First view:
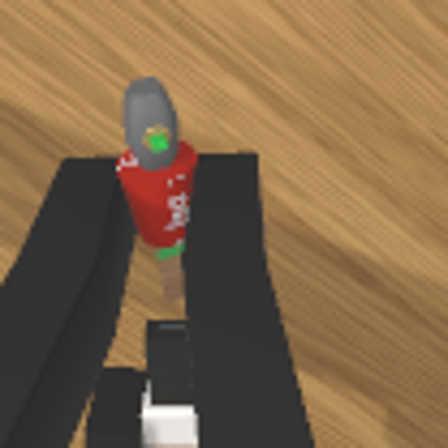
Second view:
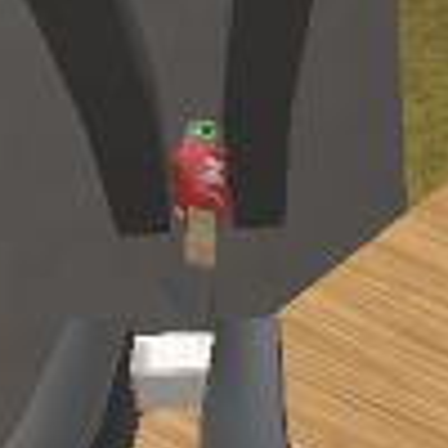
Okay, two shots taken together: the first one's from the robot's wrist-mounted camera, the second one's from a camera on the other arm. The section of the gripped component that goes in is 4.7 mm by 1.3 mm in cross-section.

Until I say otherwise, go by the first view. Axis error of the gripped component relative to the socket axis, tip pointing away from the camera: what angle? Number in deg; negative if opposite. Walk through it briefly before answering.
If it were straight, the gripped component would be seen about 49° from end-on
It's seen about 46° from end-on
Its tail end leans 49 - 46 = 3° nearer to the camera, so its tip points further from the camera
Answer: +3

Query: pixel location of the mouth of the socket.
[171, 329]

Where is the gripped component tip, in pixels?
[179, 296]

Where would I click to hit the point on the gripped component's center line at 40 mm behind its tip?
[145, 87]

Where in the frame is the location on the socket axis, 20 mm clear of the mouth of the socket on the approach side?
[162, 231]

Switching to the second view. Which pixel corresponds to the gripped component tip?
[199, 264]

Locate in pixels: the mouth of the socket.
[186, 289]

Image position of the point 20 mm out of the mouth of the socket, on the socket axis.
[193, 220]

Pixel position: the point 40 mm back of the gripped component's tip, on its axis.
[201, 131]

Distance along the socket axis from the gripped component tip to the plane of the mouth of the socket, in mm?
6.9 mm

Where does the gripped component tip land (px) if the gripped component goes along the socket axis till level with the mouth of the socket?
[197, 290]

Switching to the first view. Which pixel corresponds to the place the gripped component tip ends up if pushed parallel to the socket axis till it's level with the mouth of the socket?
[182, 328]
